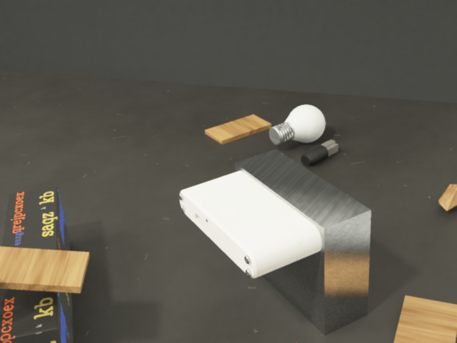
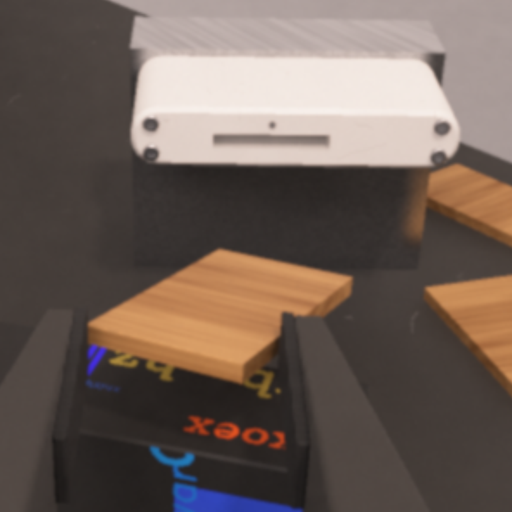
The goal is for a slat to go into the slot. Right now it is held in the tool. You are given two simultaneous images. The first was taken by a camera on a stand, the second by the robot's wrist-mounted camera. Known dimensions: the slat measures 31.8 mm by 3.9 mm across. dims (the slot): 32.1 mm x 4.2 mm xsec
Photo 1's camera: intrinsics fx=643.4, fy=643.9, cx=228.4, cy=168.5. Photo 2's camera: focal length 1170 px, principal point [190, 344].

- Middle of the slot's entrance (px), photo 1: [207, 227]
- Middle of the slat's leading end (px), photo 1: [85, 271]
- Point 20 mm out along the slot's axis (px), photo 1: [176, 239]
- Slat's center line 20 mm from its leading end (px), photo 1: [46, 269]
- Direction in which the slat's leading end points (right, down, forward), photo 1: [0.99, 0.08, 0.10]
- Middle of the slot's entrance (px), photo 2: [271, 141]
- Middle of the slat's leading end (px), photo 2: [283, 271]
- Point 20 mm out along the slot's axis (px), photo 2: [275, 171]
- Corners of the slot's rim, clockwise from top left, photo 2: [213, 133], [330, 135], [329, 149], [212, 148]
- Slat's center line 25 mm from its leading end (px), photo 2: [237, 302]
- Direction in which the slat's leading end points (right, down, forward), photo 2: [0.44, -0.31, 0.84]
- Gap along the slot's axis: 73.2 mm
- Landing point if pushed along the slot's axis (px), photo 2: [267, 142]
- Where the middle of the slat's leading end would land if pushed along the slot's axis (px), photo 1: [207, 227]
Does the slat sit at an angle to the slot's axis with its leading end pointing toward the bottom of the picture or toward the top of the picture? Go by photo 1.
Down
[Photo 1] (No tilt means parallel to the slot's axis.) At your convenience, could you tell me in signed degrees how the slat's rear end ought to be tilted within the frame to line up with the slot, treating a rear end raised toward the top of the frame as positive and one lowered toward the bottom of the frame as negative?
-24°
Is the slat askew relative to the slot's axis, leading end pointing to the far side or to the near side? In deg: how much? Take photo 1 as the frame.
16 deg to the near side
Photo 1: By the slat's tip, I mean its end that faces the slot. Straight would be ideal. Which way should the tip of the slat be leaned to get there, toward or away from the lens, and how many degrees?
Away from the lens, 16°
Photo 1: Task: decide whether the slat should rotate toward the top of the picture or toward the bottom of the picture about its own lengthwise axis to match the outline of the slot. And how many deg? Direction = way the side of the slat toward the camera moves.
1 deg up
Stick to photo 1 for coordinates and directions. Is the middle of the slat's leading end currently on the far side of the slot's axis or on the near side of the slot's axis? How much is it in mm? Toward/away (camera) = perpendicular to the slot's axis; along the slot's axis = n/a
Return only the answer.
0.9 mm to the far side
